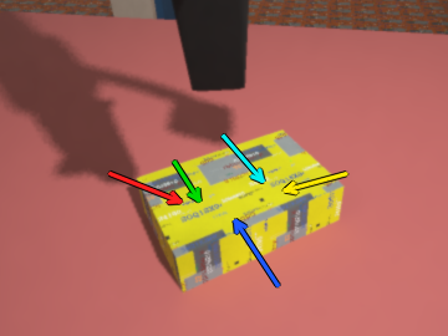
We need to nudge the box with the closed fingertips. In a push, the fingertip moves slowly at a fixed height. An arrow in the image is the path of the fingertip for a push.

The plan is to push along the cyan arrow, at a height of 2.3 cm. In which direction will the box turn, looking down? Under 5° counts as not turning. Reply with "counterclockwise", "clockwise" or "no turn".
clockwise
